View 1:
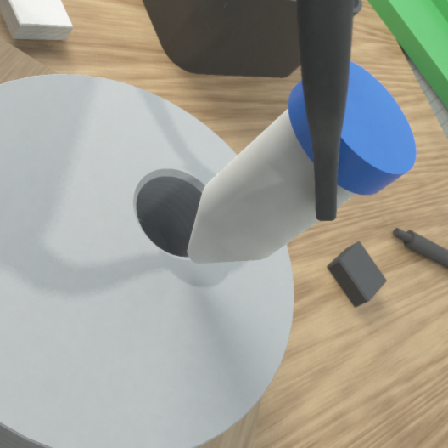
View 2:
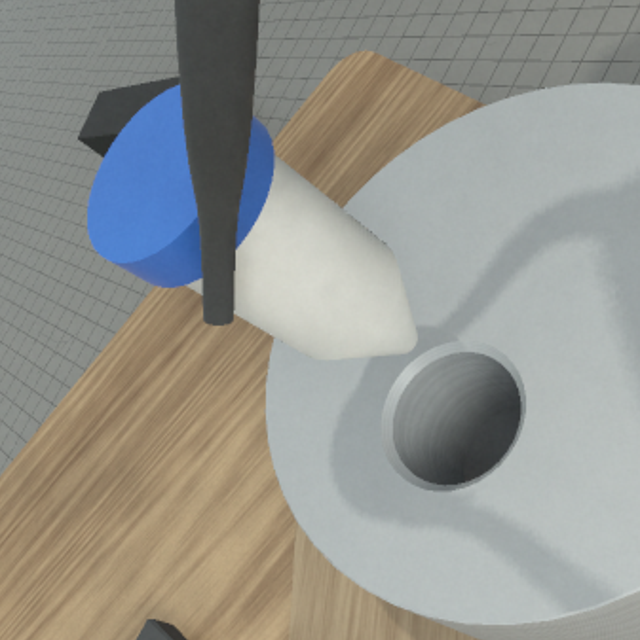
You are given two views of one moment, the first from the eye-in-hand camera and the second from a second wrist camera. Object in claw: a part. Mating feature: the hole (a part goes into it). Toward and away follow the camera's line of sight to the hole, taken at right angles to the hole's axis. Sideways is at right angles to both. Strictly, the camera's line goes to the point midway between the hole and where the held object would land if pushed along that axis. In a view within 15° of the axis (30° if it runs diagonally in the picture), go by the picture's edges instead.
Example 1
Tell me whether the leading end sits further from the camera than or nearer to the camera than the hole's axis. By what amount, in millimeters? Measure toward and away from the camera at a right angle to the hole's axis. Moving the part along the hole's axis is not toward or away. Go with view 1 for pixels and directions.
nearer, 11.3 mm
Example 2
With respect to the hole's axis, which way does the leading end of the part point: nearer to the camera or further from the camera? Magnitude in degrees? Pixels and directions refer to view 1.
nearer, 3 degrees
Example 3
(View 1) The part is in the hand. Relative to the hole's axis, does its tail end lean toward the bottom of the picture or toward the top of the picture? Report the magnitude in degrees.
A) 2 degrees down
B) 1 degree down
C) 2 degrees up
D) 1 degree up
C
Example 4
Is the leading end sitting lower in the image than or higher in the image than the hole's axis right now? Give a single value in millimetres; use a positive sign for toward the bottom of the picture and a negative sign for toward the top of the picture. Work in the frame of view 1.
13.6
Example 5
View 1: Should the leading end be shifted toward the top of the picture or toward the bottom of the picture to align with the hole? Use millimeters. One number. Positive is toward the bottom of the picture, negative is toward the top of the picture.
-13.6
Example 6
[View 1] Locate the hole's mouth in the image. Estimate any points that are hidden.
(180, 213)
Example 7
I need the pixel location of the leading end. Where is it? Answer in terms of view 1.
(196, 253)
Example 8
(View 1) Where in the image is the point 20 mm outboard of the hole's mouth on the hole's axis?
(212, 186)
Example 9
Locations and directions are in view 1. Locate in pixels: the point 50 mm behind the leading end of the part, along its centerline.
(295, 173)
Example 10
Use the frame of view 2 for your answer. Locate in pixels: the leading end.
(403, 339)
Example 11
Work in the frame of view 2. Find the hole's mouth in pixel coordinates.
(449, 413)
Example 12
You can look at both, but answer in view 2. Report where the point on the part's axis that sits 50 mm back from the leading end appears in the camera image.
(263, 243)
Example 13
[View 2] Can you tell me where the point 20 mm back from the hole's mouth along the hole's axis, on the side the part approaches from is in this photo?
(399, 378)
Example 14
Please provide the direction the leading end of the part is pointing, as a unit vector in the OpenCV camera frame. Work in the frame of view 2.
[0.66, 0.39, 0.65]
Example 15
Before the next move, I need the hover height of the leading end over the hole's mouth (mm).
7.1 mm
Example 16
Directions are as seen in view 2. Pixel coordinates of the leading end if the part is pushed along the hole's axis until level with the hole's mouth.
(420, 352)
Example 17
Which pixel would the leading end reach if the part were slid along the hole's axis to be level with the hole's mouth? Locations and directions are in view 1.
(185, 262)
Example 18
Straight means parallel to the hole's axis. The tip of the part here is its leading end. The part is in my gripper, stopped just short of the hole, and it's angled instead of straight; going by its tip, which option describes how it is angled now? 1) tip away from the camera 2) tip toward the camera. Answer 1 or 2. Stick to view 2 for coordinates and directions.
1
